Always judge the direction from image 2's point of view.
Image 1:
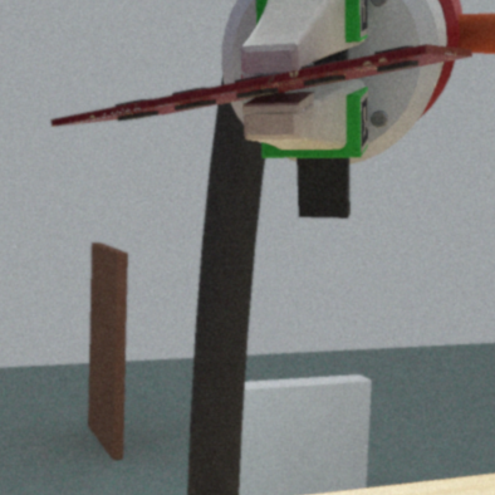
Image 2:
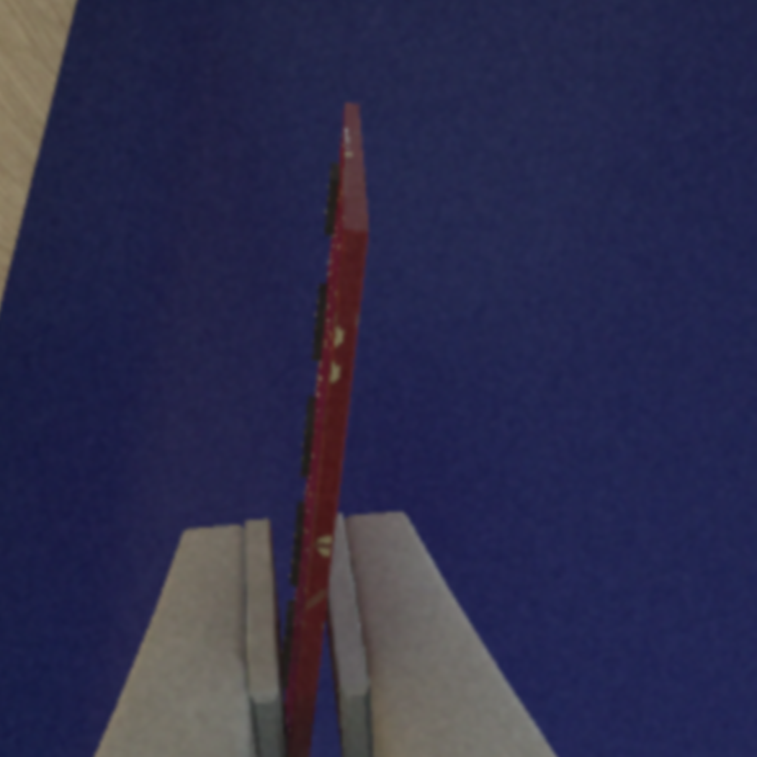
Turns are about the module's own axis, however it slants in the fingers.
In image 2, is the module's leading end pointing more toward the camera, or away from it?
away
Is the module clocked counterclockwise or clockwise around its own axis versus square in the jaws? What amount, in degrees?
clockwise, 9 deg
